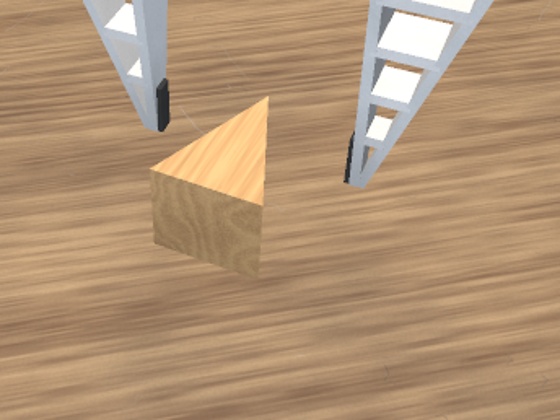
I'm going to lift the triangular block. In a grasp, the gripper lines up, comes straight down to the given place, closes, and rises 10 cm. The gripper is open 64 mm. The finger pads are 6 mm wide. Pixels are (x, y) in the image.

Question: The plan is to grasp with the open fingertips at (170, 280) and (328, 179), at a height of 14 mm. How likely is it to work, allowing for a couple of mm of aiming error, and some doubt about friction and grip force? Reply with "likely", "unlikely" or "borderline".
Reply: borderline
